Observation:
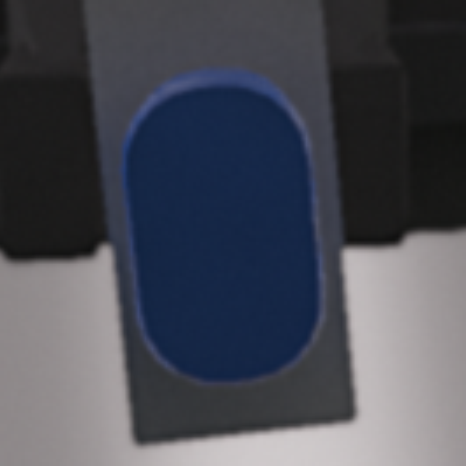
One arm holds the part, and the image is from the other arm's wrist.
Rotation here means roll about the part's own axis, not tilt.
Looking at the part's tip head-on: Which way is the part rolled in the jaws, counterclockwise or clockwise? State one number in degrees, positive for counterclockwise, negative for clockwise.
+3.8
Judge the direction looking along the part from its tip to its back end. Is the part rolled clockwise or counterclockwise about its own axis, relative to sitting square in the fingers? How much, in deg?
counterclockwise, 3.8°
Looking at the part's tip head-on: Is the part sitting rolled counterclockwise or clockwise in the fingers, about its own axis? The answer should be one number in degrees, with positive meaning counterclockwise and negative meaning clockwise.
+3.8
